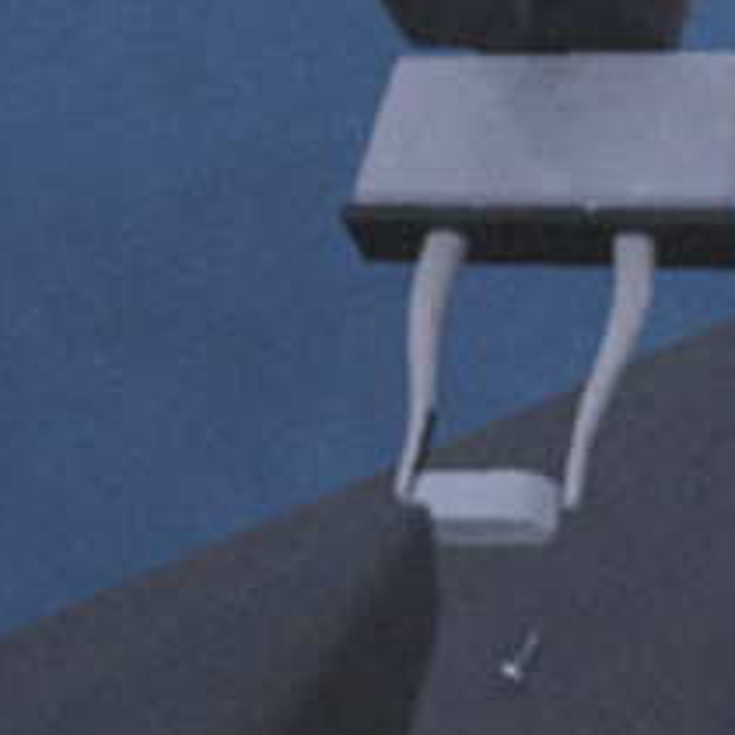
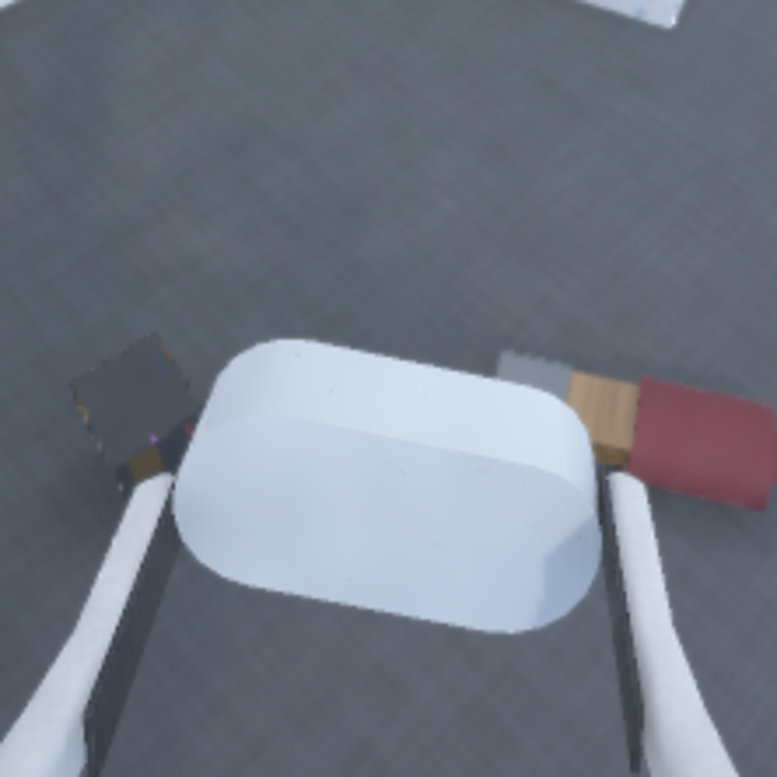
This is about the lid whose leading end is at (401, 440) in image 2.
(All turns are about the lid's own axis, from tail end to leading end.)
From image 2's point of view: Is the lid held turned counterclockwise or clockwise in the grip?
Clockwise
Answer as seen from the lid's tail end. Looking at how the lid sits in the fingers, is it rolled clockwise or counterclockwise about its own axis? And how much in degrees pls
13 deg clockwise
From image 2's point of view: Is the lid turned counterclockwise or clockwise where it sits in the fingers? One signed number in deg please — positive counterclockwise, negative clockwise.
-13
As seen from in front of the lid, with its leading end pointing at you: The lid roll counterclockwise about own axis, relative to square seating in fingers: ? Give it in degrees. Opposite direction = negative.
13
